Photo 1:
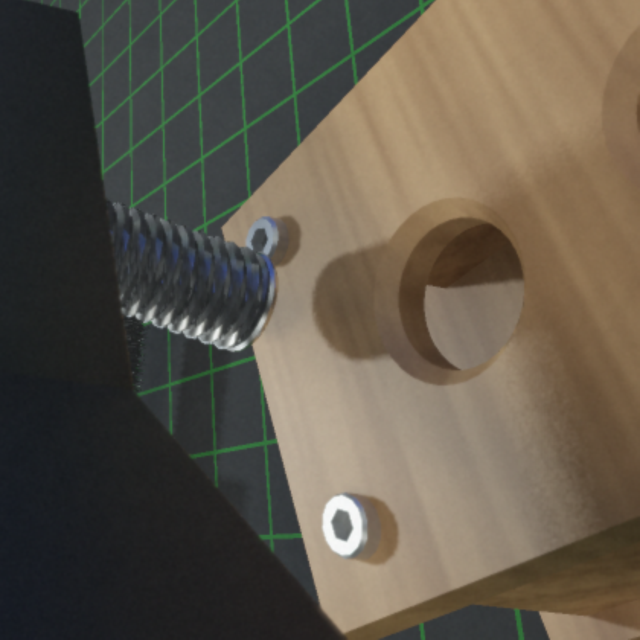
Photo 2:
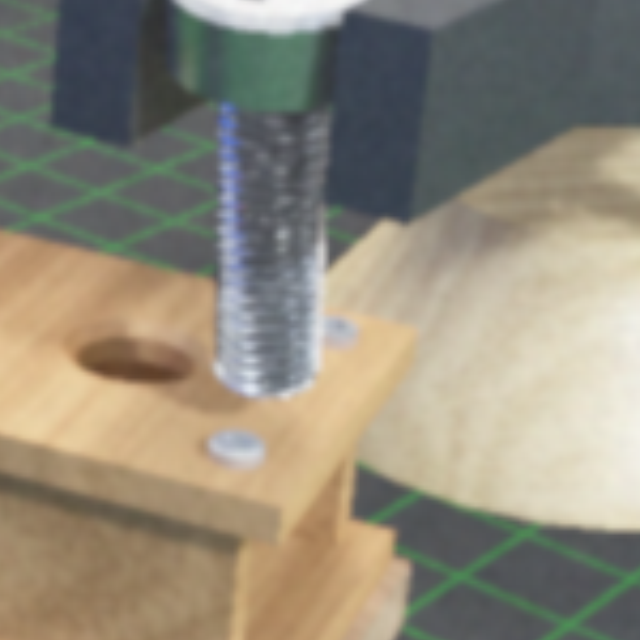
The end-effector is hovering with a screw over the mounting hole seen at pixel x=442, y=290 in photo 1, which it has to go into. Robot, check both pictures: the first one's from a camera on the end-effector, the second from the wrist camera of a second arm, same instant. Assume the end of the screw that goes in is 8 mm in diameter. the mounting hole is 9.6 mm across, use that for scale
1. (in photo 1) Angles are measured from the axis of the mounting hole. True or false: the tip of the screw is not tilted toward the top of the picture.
True
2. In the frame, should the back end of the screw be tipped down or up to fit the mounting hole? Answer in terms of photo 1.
down
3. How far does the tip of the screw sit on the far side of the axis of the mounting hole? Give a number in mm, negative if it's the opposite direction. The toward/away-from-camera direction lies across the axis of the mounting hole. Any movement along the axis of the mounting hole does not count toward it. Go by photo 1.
+13.5
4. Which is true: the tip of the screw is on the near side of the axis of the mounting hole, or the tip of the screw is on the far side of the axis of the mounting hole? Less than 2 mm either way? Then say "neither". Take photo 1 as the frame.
far side
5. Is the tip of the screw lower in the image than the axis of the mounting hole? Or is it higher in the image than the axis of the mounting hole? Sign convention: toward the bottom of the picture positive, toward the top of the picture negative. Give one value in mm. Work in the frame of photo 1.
+3.3
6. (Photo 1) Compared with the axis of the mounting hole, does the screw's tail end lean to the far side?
yes
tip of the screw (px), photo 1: [249, 303]
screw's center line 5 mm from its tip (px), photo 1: [189, 282]
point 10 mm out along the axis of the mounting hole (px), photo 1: [303, 263]
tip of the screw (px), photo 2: [267, 370]
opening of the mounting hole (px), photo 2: [135, 350]
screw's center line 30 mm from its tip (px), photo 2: [275, 18]
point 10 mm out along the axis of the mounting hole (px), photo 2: [144, 235]
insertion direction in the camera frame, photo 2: [-0.05, 0.94, 0.34]
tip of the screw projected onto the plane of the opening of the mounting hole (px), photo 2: [262, 419]
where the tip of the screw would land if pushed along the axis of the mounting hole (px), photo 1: [296, 311]
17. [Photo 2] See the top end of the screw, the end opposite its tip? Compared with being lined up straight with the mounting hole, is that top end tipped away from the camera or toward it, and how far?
Toward the camera, 9.5 degrees.
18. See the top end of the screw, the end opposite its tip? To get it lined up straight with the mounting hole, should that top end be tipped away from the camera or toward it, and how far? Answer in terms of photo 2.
Away from the camera, 9.5 degrees.
